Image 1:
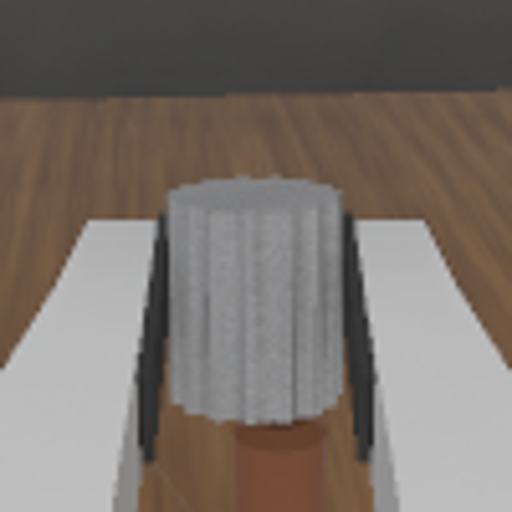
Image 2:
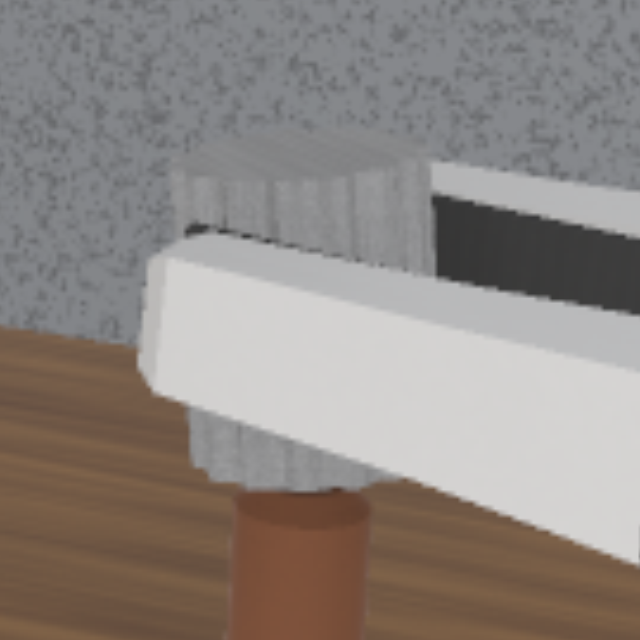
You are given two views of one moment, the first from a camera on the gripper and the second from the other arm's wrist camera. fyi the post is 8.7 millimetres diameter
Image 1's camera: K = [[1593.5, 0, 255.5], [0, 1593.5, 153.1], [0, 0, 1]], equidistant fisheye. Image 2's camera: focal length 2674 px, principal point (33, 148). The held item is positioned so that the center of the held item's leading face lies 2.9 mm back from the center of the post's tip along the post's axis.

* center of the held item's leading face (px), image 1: (255, 394)
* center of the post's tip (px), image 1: (279, 415)
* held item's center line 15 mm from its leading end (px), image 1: (254, 232)
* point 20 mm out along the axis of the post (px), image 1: (280, 209)
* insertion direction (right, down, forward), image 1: [0.00, 0.95, 0.30]
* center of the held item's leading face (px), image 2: (317, 451)
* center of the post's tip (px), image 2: (304, 480)
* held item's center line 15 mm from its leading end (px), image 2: (301, 209)
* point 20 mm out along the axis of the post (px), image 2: (321, 166)
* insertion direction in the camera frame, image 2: [-0.03, 0.97, 0.24]
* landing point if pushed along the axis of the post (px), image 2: (315, 496)
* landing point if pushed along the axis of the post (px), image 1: (255, 423)

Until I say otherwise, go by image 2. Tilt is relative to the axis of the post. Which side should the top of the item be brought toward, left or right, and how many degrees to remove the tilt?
Right, 7°

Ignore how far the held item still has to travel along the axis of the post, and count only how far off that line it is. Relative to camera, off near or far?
Near

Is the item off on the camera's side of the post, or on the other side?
the camera's side

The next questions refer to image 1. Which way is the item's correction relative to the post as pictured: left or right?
Right

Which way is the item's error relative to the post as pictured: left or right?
Left

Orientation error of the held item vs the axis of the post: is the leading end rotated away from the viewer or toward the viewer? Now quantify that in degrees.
toward, 7 degrees

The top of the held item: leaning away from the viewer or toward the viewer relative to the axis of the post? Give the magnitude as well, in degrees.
away, 7 degrees
